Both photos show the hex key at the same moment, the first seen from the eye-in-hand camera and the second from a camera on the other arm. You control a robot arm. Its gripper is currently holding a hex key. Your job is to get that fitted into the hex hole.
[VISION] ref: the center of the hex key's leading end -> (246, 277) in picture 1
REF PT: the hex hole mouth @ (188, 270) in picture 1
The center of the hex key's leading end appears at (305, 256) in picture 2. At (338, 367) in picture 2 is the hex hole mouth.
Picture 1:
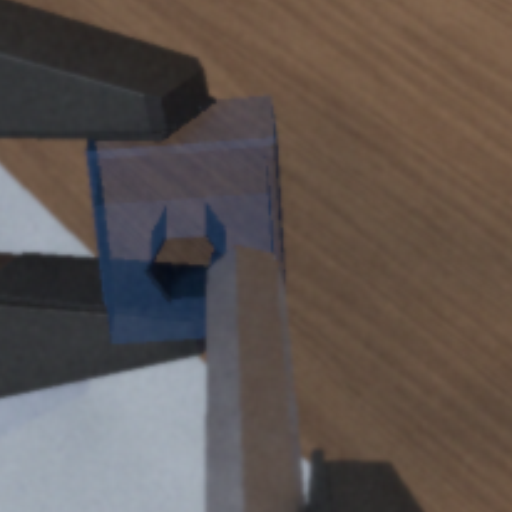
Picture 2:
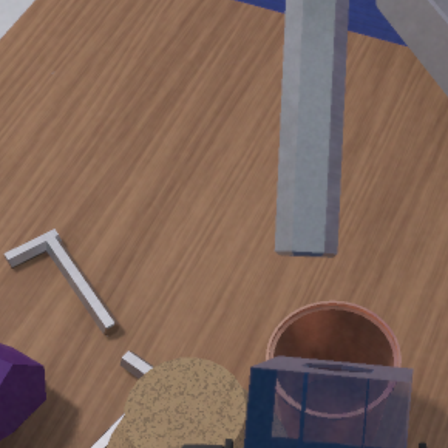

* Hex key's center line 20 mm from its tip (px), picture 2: (313, 97)
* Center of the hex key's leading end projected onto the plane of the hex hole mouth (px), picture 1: (241, 219)
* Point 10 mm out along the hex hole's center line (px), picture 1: (188, 316)
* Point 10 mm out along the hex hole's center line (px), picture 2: (345, 283)
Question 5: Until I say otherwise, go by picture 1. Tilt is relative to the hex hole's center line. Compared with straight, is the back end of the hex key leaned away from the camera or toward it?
Toward the camera
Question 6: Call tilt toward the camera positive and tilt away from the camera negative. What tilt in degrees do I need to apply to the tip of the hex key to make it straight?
+2°
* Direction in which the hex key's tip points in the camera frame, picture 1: [0.05, -0.39, 0.92]
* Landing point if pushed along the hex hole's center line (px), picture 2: (297, 359)
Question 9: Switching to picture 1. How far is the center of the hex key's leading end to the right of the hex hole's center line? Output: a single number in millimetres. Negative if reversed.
6.0
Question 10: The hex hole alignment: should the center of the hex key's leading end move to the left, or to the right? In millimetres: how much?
Left, 6.0 mm
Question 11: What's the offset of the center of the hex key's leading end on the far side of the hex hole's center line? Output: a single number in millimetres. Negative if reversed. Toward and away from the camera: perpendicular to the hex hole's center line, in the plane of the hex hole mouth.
-6.1
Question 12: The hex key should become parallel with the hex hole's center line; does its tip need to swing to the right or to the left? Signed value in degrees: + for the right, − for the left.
-1
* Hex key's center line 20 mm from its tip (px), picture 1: (250, 379)
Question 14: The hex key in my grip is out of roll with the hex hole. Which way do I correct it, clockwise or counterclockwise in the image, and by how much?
Counterclockwise, by 18°.
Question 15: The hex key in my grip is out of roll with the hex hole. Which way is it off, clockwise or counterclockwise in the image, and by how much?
Clockwise, by 18°.
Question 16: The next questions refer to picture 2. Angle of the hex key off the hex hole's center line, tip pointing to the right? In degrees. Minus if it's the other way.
2
